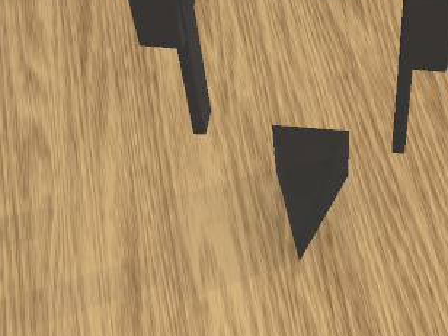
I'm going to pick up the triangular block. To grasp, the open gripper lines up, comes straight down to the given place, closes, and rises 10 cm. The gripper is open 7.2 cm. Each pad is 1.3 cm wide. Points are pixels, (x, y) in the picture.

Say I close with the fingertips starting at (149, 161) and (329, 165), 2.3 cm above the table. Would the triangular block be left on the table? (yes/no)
yes
